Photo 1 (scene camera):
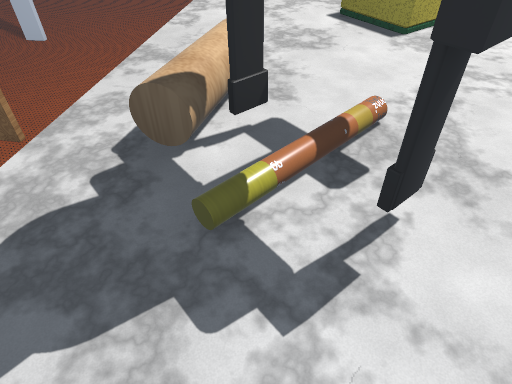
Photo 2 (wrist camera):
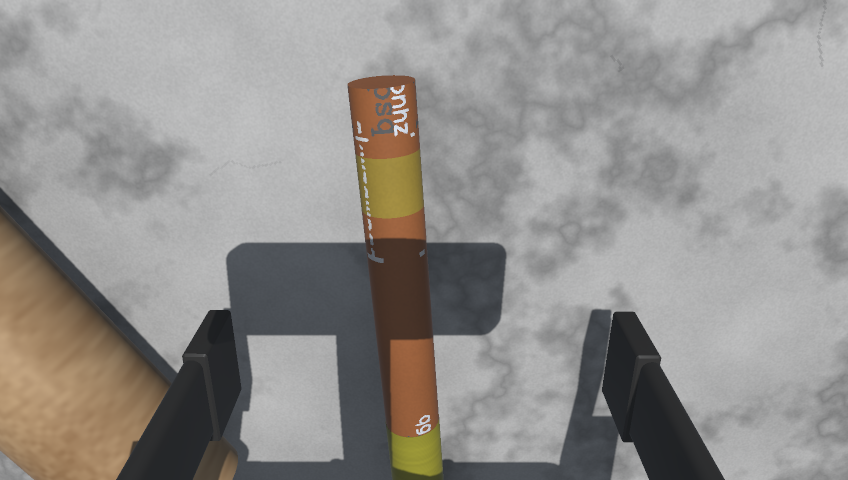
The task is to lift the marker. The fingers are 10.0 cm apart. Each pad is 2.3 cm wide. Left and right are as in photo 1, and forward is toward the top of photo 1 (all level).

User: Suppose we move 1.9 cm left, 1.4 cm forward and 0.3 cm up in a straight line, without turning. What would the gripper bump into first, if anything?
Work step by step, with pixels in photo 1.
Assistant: Path of the gripper's tip: (311, 144) to (274, 126)
Height above the table: 1.6 cm to 1.8 cm
After 1.4 cm, a finger hits the wooden rod at (211, 99).
Answer: The wooden rod
